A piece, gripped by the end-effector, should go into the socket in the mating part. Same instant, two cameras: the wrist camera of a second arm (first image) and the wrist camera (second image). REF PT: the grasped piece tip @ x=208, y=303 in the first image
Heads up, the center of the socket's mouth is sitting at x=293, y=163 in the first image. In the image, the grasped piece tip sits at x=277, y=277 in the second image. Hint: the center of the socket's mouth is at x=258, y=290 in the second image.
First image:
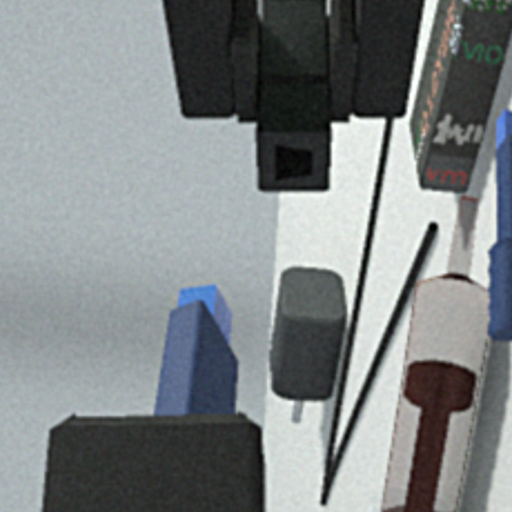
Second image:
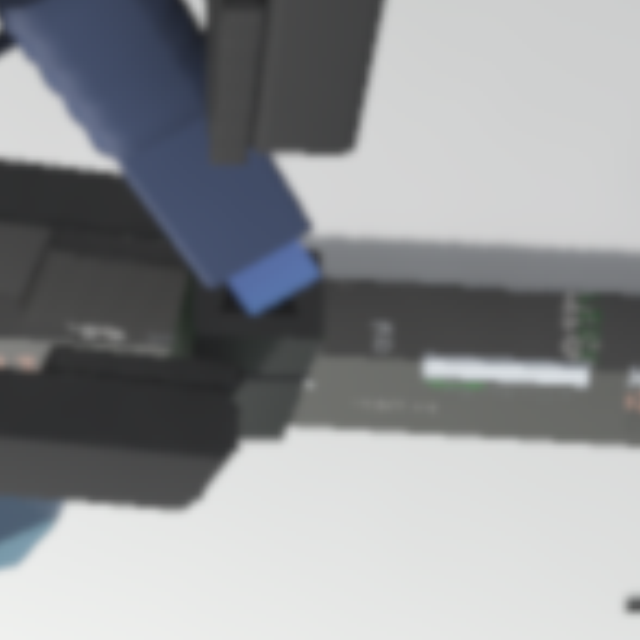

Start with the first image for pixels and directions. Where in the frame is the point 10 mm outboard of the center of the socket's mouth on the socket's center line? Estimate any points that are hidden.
x=293, y=234
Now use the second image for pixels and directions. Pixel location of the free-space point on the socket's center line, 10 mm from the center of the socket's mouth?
x=276, y=234
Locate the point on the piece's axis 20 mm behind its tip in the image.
x=188, y=146
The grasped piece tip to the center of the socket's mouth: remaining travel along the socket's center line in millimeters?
20 mm
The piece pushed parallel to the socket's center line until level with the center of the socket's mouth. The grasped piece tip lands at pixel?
x=242, y=386
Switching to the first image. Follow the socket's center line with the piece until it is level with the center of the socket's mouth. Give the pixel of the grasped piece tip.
x=216, y=154
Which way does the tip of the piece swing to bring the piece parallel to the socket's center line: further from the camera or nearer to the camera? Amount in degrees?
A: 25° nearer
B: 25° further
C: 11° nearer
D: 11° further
A
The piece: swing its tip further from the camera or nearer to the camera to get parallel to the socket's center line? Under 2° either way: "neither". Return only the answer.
Nearer
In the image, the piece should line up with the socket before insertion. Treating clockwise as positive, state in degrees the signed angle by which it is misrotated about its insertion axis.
-24°
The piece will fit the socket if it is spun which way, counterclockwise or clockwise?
clockwise
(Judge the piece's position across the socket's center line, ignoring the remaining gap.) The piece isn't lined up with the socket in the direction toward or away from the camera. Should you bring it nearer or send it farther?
Farther
